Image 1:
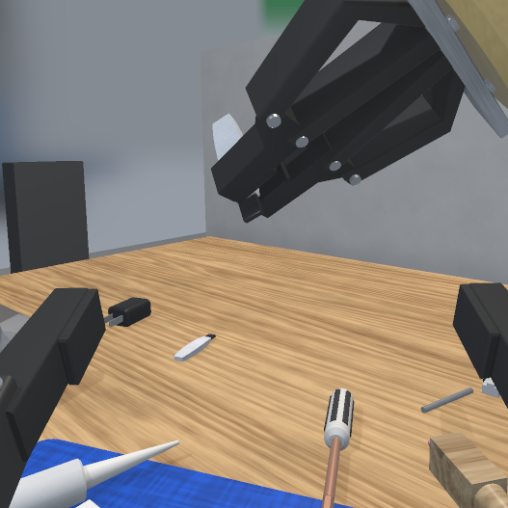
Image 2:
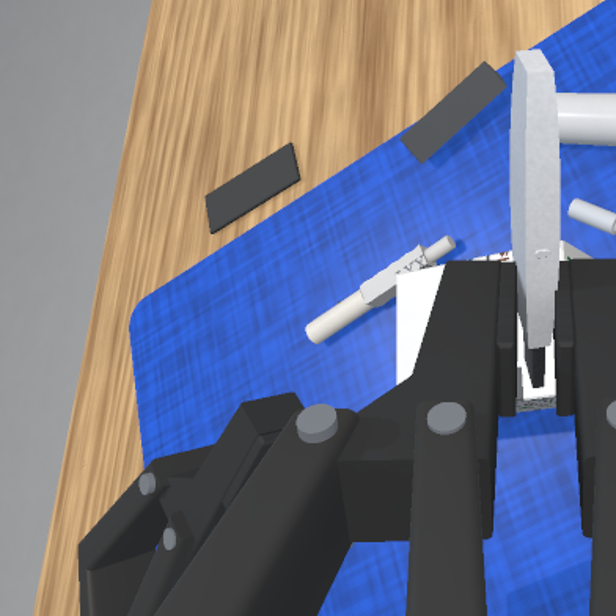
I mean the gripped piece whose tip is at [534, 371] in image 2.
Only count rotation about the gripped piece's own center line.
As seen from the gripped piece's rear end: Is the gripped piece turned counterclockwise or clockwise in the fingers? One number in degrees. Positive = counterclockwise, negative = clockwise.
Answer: 11.4
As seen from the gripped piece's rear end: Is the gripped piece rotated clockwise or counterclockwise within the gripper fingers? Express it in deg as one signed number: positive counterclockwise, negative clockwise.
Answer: 11.4
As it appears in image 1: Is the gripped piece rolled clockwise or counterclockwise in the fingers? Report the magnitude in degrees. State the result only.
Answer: clockwise, 11.4°
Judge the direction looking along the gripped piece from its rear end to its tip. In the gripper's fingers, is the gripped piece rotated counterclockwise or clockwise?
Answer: counterclockwise
